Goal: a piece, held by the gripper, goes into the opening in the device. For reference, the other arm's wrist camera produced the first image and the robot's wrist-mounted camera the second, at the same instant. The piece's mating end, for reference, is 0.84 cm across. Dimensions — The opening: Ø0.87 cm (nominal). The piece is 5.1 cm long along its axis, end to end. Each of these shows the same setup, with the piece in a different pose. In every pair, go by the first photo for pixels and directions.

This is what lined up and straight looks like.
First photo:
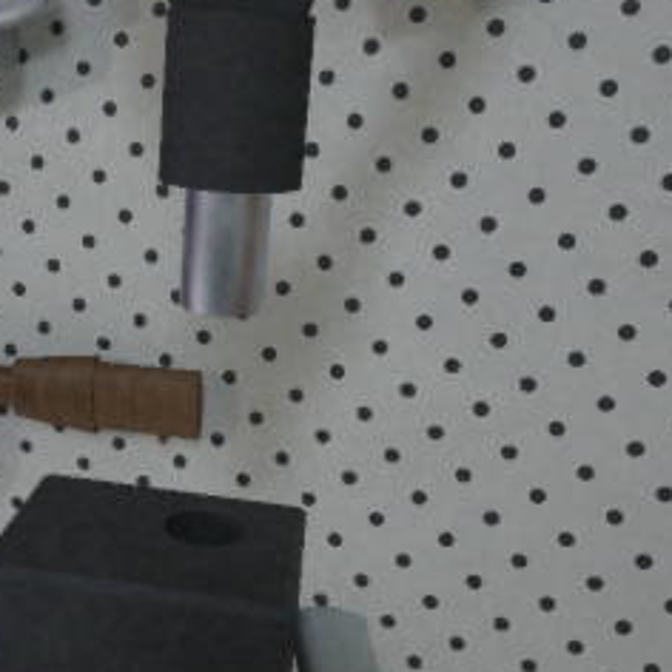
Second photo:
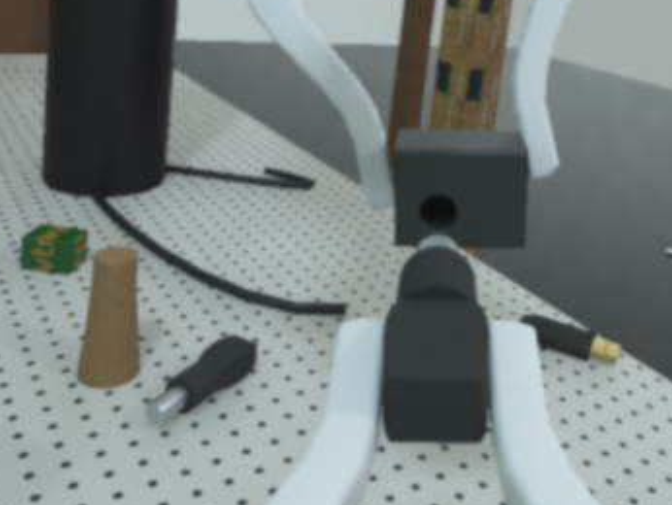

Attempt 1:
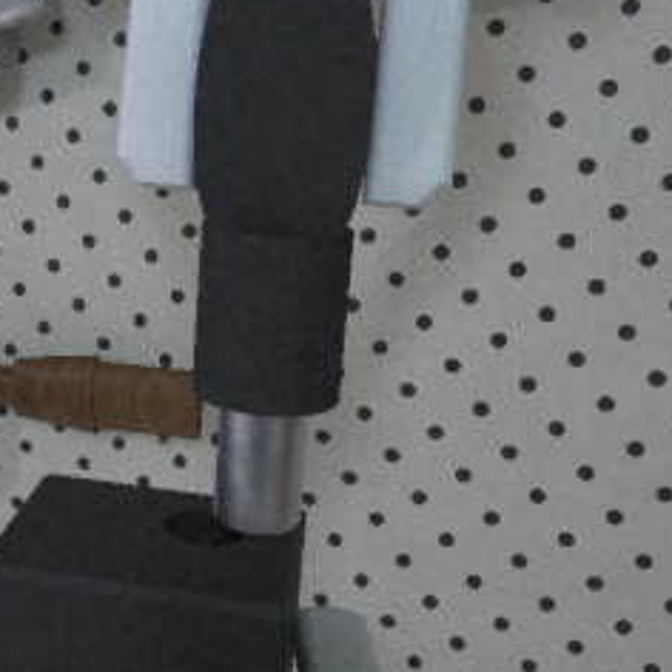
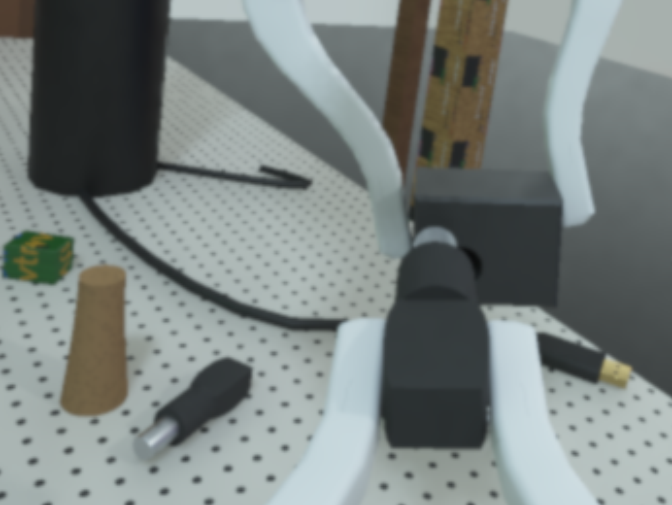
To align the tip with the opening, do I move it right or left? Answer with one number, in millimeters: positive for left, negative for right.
5

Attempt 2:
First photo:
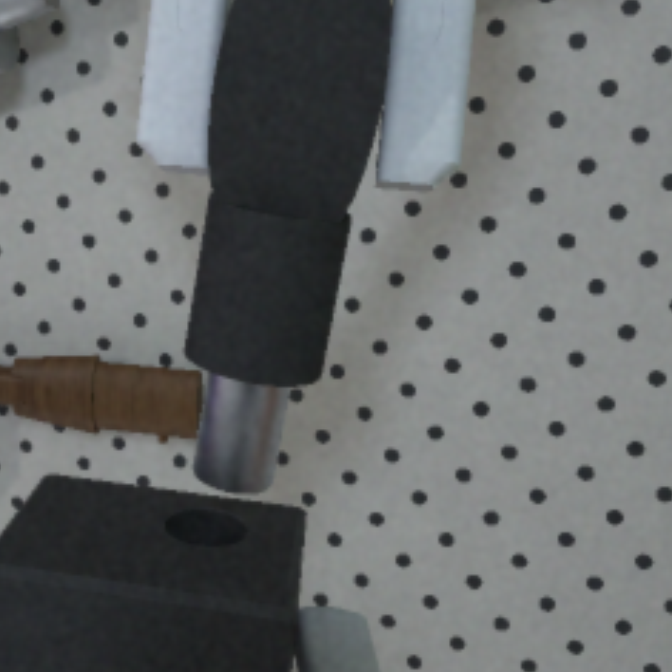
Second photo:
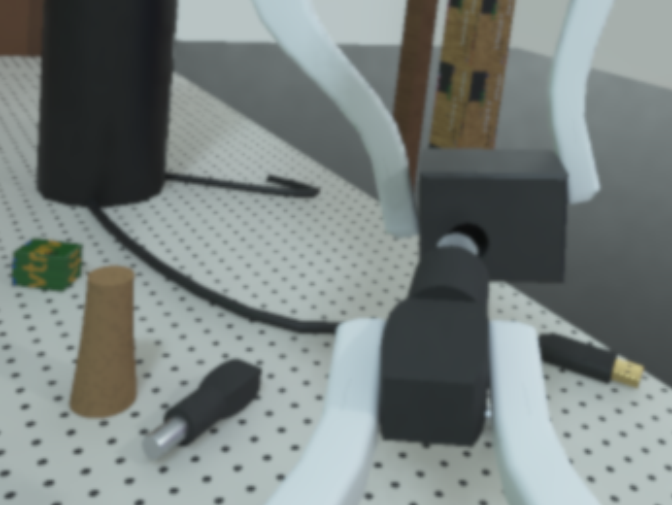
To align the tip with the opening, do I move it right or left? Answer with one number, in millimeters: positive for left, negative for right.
2

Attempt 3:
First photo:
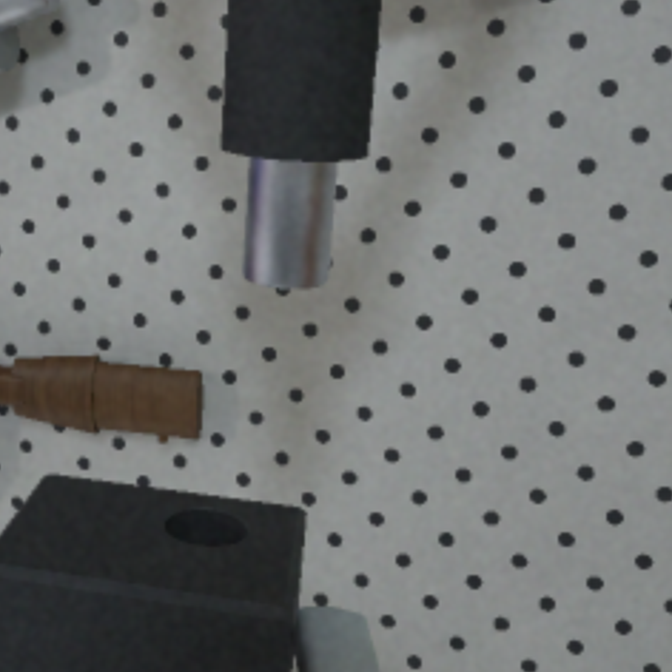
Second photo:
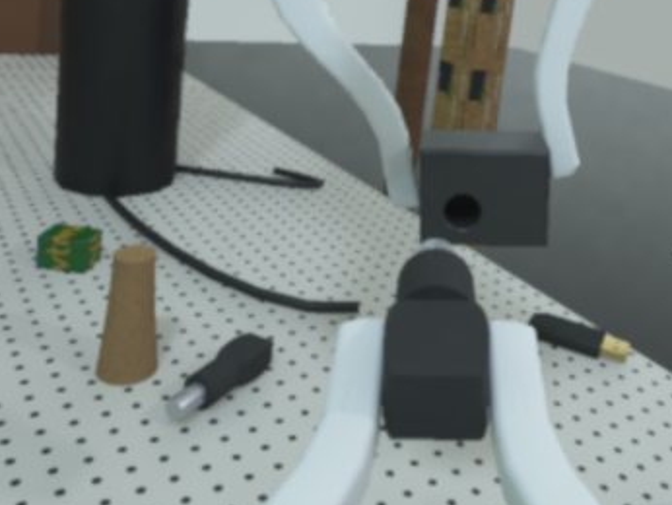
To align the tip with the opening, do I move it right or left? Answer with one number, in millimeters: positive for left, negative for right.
6
